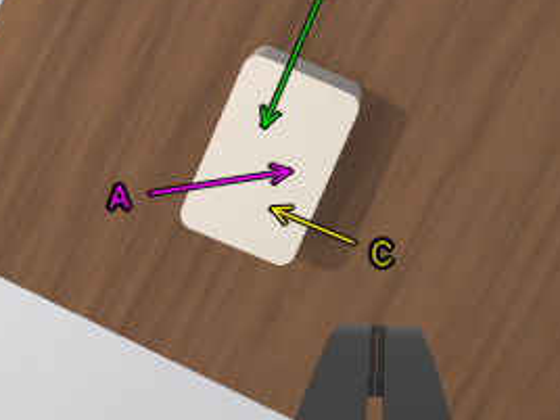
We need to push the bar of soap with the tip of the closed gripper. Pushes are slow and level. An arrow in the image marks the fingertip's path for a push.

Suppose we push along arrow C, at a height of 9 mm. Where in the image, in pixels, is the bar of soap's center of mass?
(273, 152)

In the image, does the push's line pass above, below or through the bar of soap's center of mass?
Below it

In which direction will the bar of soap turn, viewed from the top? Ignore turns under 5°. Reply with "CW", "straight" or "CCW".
CW
